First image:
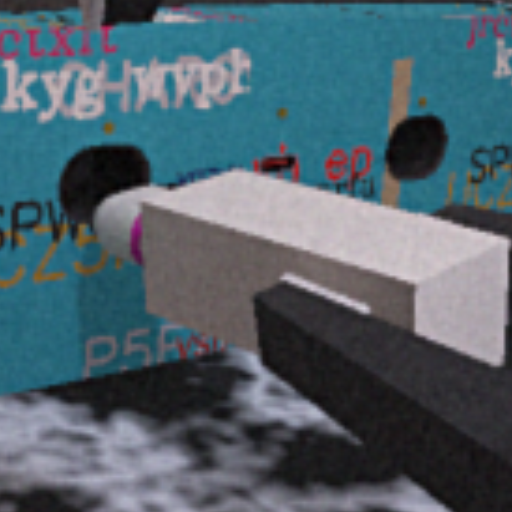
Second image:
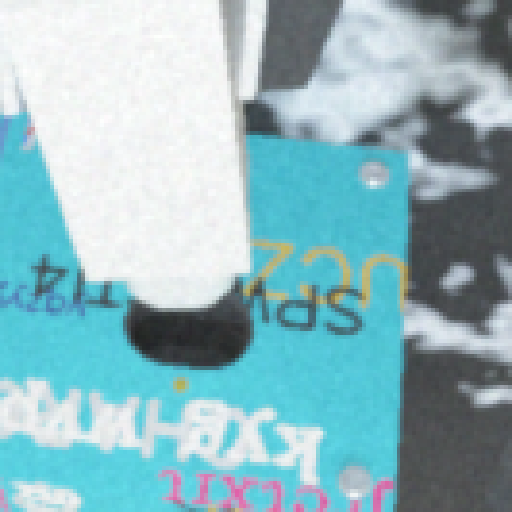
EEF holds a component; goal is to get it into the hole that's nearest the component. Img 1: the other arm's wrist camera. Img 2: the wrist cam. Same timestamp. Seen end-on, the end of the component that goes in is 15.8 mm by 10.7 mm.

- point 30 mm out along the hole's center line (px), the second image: (193, 203)
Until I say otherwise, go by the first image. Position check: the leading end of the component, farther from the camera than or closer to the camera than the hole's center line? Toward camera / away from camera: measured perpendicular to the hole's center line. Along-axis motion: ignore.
farther
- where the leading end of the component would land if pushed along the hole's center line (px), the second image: (182, 293)
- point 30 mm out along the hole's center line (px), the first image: (214, 233)
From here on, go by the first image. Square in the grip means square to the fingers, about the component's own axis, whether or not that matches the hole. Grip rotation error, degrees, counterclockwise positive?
-6.3°
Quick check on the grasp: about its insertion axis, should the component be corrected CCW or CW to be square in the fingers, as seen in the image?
CCW
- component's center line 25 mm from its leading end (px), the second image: (162, 182)
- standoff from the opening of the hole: 3.4 mm
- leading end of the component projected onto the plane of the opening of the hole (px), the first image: (111, 211)
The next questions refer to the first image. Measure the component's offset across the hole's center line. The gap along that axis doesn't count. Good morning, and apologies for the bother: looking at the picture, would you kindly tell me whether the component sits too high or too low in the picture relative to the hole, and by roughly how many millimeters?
Too low, by 3.8 mm
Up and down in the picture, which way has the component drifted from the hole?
Down
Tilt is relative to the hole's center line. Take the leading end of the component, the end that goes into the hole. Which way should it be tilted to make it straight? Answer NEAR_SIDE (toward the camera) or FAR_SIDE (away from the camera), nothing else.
FAR_SIDE
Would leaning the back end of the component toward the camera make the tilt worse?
No
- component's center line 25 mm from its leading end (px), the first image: (228, 250)
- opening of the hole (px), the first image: (105, 183)
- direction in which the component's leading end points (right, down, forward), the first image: [-0.53, -0.21, 0.82]
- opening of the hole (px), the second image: (189, 325)
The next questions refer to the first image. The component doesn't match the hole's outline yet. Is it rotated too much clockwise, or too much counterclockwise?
It's rotated too much counterclockwise.
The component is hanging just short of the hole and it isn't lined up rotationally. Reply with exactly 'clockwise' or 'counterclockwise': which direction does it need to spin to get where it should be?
clockwise
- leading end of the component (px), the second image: (182, 281)
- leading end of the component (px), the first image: (123, 217)
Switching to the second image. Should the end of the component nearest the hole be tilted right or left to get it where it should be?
left
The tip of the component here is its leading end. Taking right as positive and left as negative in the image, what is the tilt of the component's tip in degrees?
6.5°
